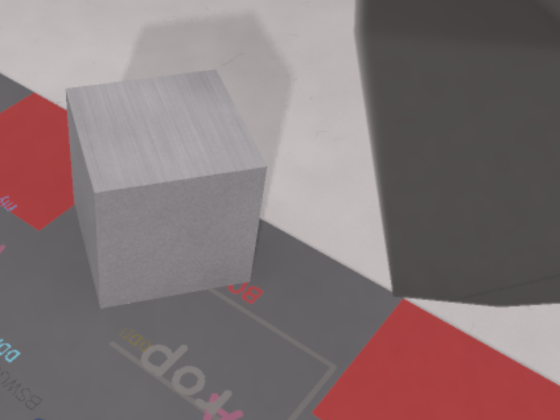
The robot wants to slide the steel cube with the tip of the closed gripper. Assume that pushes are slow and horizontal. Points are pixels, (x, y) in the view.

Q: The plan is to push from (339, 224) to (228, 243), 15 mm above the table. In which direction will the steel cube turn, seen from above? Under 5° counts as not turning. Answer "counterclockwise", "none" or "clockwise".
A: clockwise
